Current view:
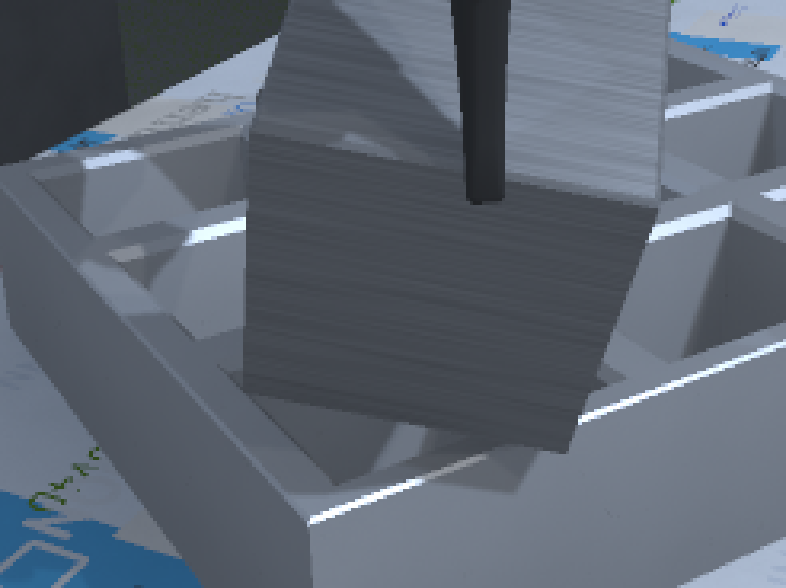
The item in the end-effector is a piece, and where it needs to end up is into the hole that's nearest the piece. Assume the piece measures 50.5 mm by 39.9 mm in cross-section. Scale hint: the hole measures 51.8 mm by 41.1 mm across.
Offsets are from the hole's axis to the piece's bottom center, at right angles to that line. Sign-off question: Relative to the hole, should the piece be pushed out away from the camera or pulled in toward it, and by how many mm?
Out away from the camera, 7 mm
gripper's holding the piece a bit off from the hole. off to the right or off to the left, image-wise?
to the right
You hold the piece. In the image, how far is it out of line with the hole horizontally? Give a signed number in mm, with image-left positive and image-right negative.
-1 mm
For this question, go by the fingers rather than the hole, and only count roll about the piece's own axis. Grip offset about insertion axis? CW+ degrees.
+13°
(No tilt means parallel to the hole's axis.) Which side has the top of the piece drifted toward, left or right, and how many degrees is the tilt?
Right, 7°
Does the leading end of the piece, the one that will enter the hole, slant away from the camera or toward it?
away
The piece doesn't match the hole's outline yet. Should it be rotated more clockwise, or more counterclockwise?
It should be rotated more counterclockwise.
